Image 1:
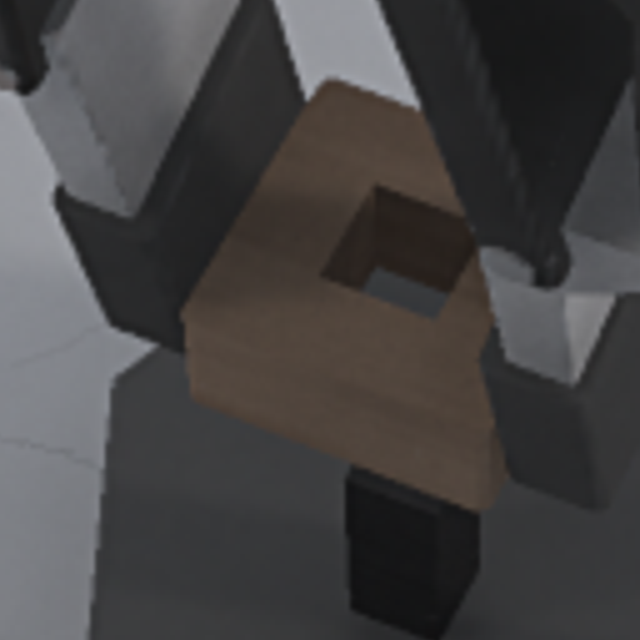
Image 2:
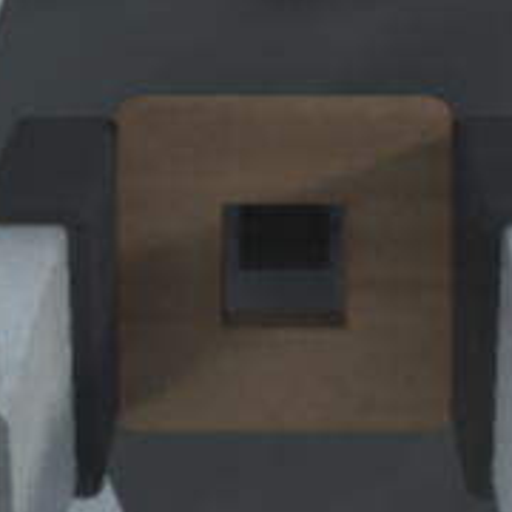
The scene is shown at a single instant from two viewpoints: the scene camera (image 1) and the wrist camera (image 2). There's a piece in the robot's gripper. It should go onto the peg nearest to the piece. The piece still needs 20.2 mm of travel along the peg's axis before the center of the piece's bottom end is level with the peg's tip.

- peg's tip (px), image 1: (411, 458)
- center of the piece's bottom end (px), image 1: (405, 334)
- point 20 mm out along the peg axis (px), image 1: (409, 330)
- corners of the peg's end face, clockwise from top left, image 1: (387, 402), (479, 438), (436, 515), (343, 479)
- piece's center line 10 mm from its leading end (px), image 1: (404, 266)
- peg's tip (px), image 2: (284, 225)
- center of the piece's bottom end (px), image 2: (284, 251)
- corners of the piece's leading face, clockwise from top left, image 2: (128, 96), (439, 96), (438, 405), (129, 405)
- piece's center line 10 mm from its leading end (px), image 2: (284, 263)
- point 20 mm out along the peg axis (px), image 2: (284, 244)
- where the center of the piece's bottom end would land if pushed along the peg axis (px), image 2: (284, 231)
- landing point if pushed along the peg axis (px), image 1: (408, 464)
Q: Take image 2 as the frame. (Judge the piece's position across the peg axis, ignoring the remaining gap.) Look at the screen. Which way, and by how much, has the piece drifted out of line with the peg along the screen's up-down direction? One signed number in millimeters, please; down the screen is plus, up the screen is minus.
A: +1 mm
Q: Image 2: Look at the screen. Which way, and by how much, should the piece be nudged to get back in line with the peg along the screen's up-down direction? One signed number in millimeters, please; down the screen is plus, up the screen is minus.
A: -1 mm
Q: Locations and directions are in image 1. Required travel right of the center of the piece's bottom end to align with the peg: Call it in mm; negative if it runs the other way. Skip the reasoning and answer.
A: 0
